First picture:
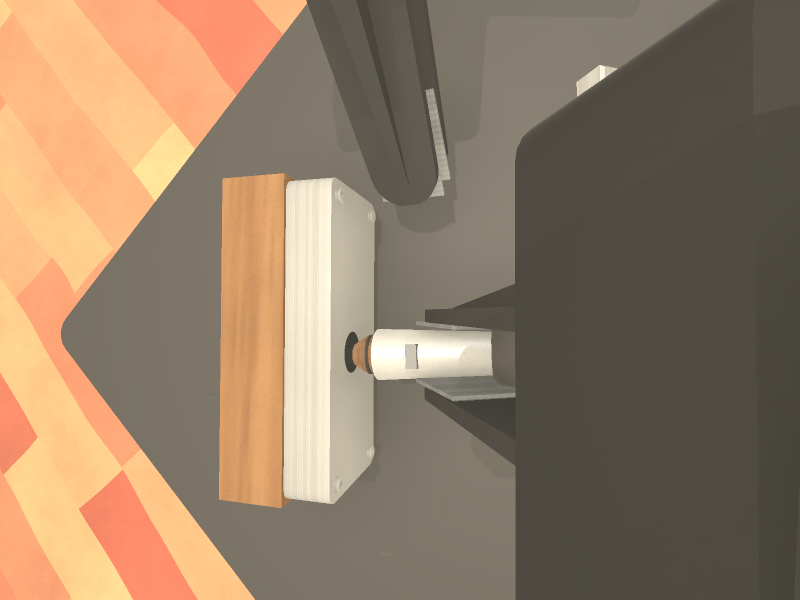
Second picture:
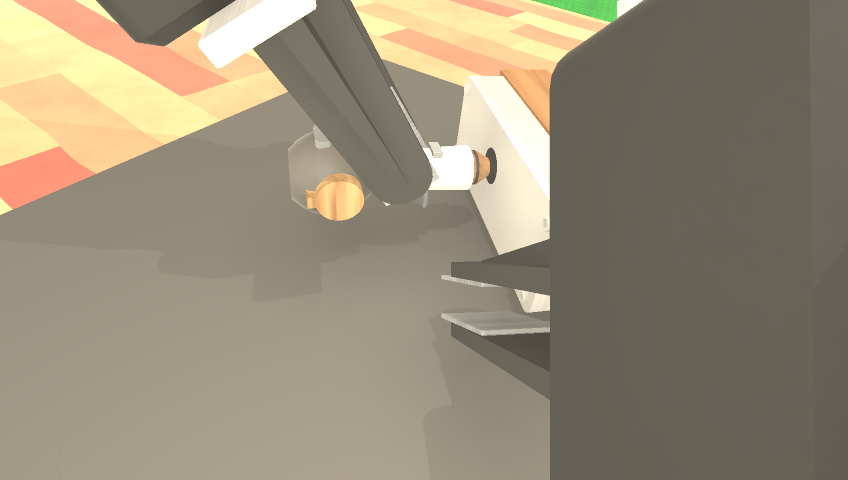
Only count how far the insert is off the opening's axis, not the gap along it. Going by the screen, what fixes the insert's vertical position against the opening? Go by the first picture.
Bring it higher

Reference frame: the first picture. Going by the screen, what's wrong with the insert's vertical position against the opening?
It's low

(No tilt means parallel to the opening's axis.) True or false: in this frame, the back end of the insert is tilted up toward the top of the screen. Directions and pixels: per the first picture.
True

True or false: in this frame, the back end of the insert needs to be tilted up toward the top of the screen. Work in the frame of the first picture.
False

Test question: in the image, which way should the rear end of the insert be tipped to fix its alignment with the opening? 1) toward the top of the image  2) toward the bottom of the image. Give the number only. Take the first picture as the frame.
2

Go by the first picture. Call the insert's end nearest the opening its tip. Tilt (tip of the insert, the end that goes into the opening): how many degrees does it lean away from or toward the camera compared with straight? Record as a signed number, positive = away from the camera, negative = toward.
2°

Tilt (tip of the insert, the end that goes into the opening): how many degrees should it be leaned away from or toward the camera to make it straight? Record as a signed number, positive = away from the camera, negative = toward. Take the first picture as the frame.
-2°

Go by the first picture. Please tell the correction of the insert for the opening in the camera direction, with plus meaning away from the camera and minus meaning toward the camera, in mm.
-1.1 mm

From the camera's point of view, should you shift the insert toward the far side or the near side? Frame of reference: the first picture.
The near side

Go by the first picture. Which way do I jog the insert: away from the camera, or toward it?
toward
